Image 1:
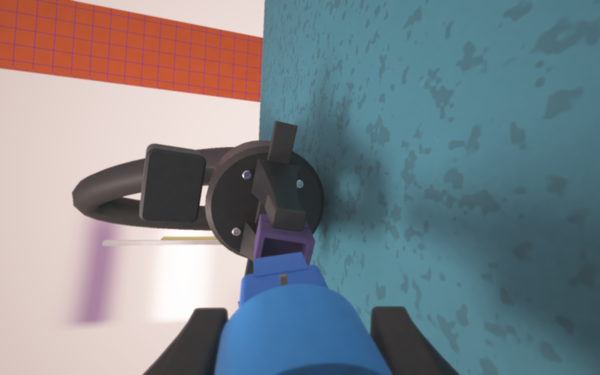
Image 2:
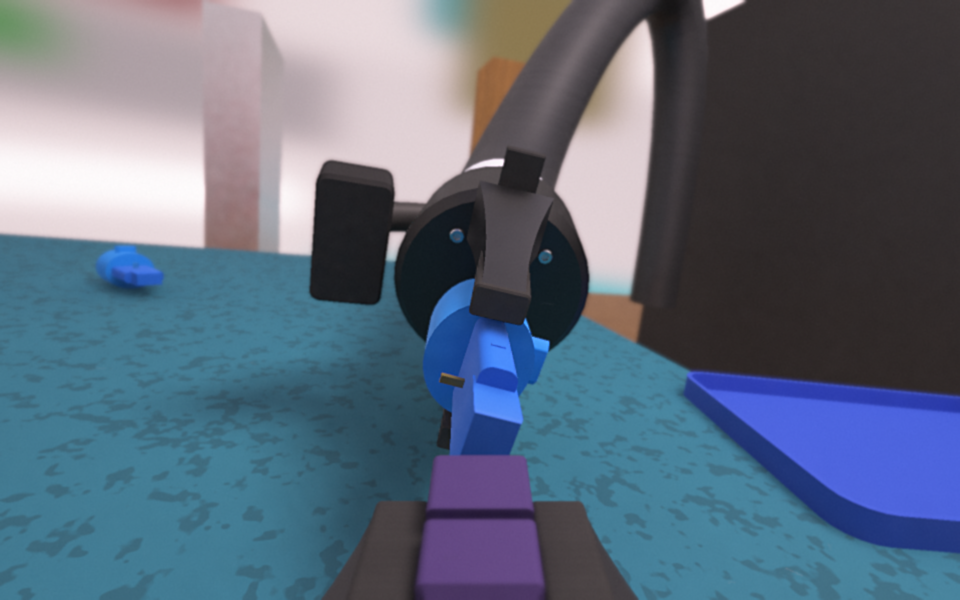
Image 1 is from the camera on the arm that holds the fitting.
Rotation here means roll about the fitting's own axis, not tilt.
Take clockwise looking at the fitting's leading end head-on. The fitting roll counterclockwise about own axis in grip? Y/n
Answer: no

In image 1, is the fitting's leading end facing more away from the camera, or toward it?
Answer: away
